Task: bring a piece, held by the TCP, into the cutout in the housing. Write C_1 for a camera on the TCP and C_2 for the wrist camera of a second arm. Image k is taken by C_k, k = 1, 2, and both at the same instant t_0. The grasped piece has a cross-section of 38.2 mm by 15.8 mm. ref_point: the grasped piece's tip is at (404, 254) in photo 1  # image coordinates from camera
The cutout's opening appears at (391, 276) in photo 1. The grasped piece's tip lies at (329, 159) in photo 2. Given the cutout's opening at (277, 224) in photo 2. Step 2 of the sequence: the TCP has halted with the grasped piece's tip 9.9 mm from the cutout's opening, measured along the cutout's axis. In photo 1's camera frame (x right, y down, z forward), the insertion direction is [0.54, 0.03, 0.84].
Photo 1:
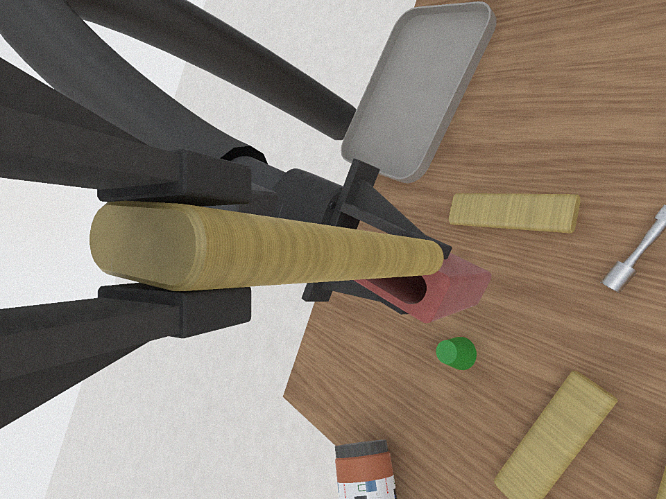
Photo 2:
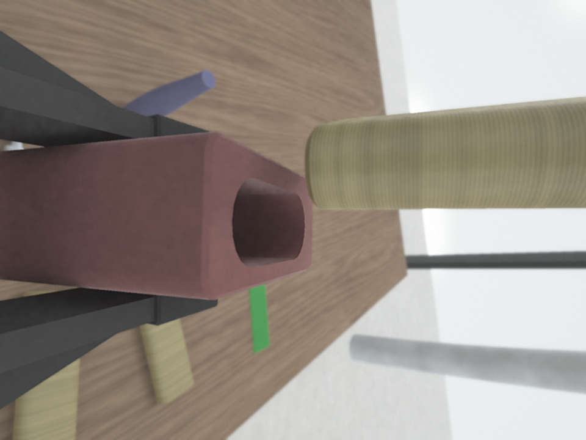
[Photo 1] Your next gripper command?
Roll the piece 20.2° clockwise, as seen from its rear end. Move the piece 10.5 mm toward the bottom of the picture and 11.2 mm further from the camera. Then guide it straight in.
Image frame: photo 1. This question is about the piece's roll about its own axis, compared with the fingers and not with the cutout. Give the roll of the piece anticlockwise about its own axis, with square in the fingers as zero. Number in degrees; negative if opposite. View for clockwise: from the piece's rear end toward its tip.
-5.0
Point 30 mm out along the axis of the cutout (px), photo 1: (362, 278)
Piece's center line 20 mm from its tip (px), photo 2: (427, 153)
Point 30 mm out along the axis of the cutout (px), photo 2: (428, 226)
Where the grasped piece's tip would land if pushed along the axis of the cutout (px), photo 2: (286, 161)
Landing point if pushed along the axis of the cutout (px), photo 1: (412, 255)
